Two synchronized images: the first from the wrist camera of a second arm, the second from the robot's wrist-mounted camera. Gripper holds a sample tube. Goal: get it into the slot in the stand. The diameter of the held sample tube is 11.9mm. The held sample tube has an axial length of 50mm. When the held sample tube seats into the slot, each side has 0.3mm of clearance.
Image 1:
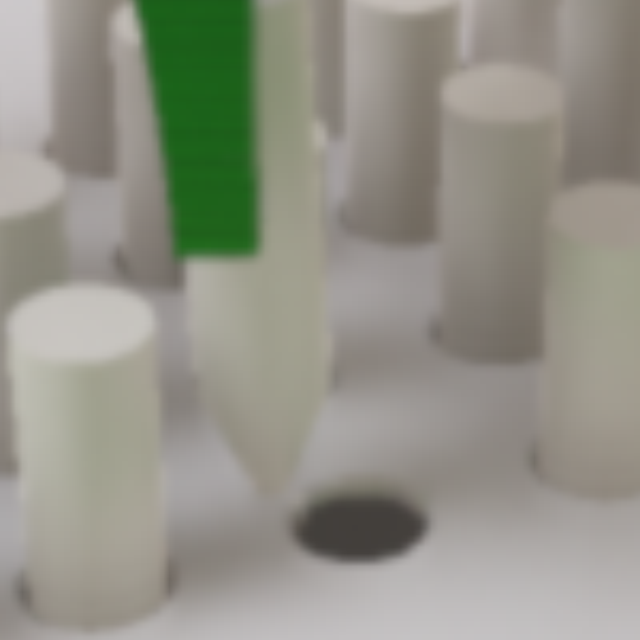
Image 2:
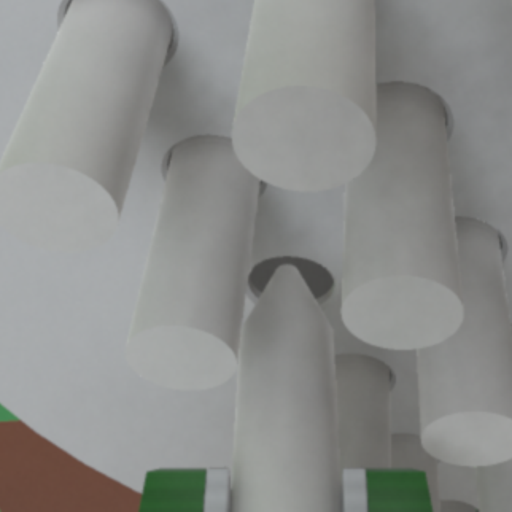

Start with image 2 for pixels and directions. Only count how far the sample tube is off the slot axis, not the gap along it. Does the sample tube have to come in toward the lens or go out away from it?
out

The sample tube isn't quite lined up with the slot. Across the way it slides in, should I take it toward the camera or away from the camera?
away

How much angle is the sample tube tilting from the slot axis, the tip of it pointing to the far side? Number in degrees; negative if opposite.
+3.1

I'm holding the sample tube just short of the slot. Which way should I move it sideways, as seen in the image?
Right.

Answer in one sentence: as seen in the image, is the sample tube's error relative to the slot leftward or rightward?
Its error is leftward.

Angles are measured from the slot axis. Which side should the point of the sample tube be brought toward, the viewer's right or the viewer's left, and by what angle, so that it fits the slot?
The viewer's right, 3.7°

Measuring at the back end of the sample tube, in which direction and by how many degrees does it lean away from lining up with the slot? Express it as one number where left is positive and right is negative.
-3.7°
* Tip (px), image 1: [270, 487]
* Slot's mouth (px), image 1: [359, 517]
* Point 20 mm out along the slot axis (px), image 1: [360, 337]
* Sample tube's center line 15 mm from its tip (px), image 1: [260, 345]
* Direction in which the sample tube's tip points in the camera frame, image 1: [-0.04, 0.87, 0.49]
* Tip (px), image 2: [286, 271]
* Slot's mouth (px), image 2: [290, 287]
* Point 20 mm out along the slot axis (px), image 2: [280, 414]
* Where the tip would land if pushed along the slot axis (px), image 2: [288, 251]
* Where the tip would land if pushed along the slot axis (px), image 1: [271, 518]

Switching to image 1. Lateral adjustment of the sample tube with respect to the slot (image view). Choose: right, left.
Right

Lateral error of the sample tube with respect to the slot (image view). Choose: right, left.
Left
